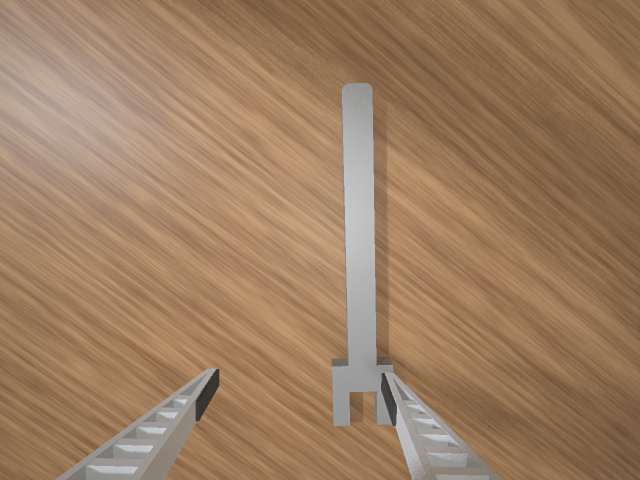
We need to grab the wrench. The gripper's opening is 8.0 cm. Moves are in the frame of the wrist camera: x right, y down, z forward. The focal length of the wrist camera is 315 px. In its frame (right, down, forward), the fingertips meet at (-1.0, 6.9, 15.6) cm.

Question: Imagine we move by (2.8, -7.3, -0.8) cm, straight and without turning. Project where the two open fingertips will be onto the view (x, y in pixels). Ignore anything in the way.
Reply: (273, 229) and (443, 232)

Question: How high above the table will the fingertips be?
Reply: 10.8 cm

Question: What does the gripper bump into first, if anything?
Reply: Nothing
